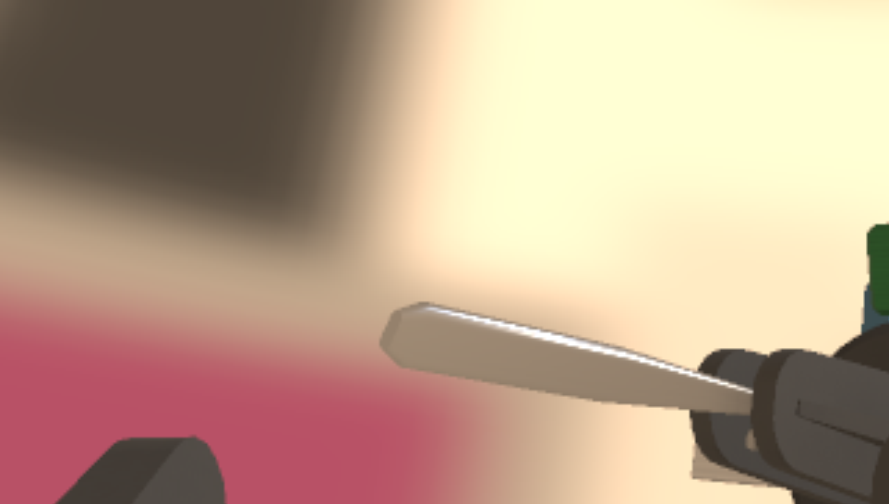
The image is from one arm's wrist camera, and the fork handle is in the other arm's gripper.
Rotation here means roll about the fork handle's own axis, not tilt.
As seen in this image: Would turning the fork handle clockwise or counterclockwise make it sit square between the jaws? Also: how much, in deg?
Counterclockwise, 28°
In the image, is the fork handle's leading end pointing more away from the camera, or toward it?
Toward
